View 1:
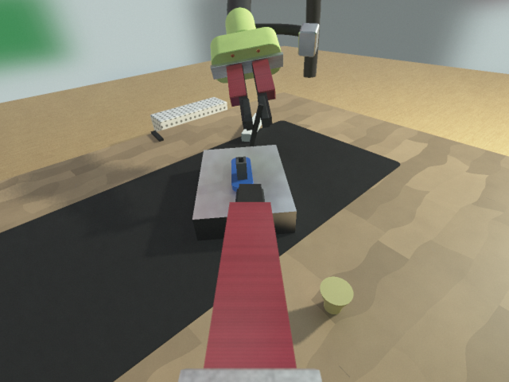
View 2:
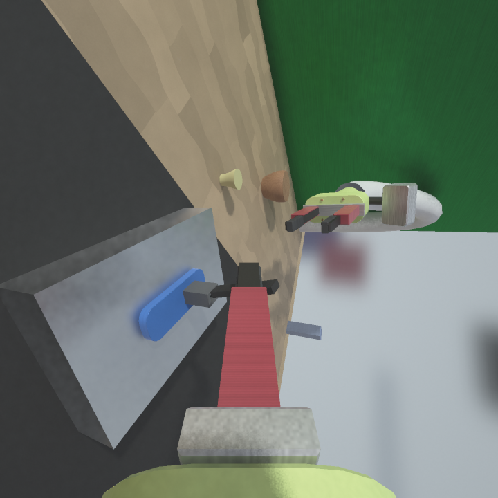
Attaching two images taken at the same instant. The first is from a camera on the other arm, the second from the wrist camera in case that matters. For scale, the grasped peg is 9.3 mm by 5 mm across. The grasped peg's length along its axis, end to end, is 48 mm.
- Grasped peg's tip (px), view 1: (251, 145)
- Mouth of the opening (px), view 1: (240, 160)
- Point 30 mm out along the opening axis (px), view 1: (239, 136)
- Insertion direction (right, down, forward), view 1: [0.05, 0.80, 0.60]
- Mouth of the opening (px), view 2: (214, 295)
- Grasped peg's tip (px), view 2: (215, 291)
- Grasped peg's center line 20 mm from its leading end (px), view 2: (238, 289)
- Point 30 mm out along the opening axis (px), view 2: (249, 300)
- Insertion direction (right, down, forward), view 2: [-0.93, -0.05, 0.37]
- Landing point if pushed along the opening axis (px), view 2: (201, 289)
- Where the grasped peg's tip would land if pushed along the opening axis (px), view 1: (251, 153)
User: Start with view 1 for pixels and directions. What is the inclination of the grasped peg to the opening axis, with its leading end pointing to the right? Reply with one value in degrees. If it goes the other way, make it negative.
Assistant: -16
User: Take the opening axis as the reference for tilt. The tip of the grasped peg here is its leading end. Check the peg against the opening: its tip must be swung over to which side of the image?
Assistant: Right
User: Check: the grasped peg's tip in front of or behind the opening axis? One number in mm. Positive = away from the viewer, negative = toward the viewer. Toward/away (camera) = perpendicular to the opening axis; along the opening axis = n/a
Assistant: 14
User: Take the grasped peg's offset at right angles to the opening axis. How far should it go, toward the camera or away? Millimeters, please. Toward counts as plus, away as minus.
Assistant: +14 mm
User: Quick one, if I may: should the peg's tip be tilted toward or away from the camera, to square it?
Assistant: Away
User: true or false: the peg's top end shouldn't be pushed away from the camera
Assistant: true
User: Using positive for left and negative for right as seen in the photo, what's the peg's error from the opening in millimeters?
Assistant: -14 mm
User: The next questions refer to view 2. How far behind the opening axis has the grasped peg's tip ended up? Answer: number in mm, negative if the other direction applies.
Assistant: -19
